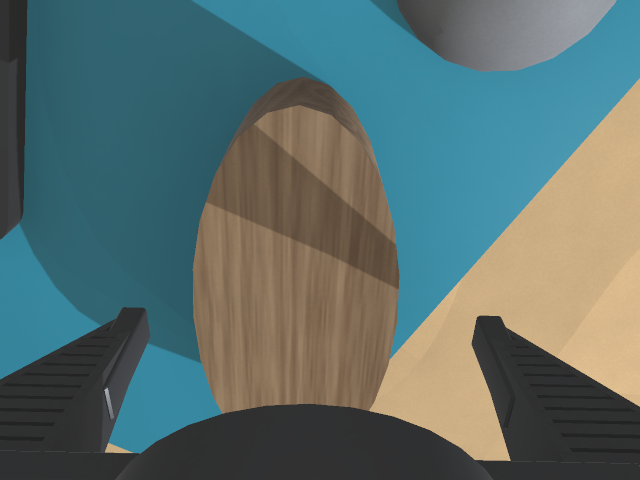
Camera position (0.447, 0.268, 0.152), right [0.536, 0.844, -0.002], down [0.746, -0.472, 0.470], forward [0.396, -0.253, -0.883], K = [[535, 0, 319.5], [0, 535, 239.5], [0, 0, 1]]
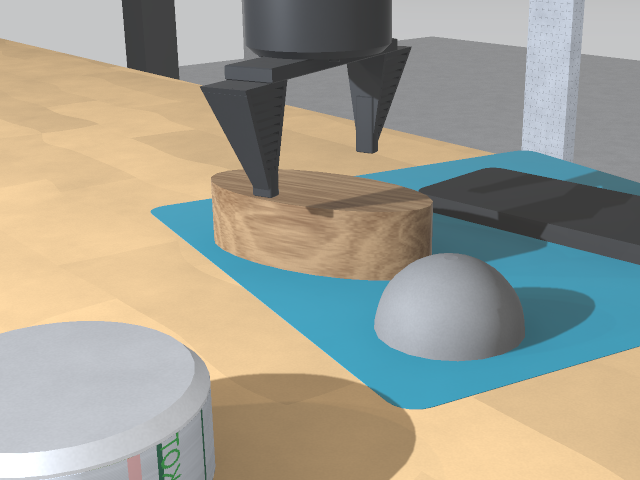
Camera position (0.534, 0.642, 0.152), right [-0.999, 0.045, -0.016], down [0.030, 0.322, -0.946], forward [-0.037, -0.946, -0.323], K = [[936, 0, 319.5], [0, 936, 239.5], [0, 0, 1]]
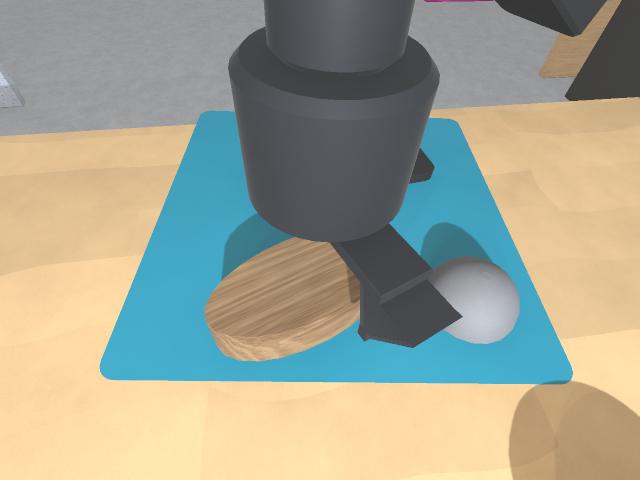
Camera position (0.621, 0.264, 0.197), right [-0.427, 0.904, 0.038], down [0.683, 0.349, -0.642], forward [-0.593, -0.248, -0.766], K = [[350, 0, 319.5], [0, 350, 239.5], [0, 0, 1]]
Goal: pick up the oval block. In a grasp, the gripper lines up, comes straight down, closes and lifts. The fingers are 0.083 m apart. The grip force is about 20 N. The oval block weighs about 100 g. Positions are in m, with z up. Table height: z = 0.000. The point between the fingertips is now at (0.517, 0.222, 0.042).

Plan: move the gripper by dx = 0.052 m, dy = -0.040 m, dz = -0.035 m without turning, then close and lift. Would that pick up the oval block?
No

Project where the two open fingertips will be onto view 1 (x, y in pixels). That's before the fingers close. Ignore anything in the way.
(186, 408) and (410, 413)

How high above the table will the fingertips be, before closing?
0.007 m

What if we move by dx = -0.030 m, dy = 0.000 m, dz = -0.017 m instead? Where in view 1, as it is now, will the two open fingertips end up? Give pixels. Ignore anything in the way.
(91, 206) and (409, 214)

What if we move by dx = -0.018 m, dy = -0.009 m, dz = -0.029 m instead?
(111, 233) and (393, 240)

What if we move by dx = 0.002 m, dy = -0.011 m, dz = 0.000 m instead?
(121, 347) and (437, 354)

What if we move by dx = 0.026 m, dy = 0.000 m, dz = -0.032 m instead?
(229, 318) and (482, 324)

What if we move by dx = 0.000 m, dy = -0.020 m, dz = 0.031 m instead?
(38, 449) and (425, 457)

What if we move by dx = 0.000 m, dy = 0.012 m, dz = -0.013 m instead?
(196, 274) and (502, 281)

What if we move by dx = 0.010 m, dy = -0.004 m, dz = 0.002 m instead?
(161, 361) and (478, 368)
